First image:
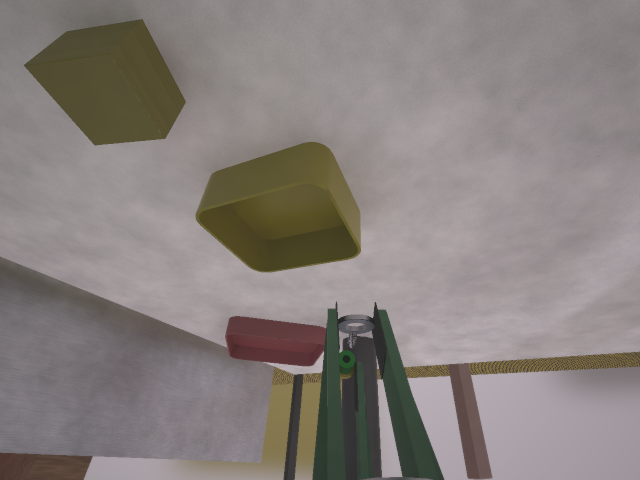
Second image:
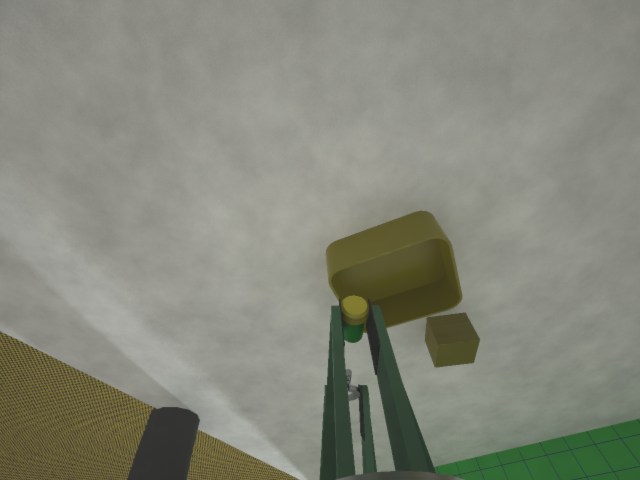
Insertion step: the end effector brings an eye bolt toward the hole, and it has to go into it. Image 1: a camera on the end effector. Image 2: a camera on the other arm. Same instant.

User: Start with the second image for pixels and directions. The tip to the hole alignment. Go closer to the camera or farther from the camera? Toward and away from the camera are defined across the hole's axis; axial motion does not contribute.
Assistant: farther
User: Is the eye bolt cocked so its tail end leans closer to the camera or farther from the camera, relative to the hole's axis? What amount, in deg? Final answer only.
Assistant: 0.0°
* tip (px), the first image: (350, 344)
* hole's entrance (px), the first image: (346, 359)
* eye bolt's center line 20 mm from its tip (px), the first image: (353, 333)
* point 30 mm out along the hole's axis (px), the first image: (349, 345)
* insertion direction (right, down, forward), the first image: [0.00, 0.62, 0.79]
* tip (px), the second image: (348, 372)
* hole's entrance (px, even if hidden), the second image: (351, 333)
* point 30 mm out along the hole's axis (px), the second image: (349, 358)
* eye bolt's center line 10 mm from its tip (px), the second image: (347, 378)
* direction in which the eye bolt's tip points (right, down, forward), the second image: [0.00, -0.77, -0.63]
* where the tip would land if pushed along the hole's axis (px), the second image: (352, 338)
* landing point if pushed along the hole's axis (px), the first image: (346, 363)
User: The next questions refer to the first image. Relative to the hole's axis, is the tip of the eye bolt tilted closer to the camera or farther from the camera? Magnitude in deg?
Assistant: 0.0°
